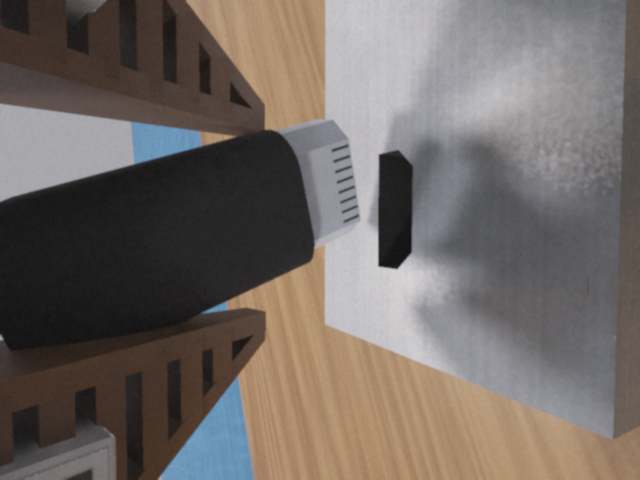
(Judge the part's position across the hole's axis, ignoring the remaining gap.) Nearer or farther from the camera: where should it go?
nearer

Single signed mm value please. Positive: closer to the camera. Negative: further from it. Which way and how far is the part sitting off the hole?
-5.1

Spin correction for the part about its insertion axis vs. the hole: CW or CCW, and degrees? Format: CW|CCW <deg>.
CCW 12

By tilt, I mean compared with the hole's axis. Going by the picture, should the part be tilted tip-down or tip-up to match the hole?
tip-down

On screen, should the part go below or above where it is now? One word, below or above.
below
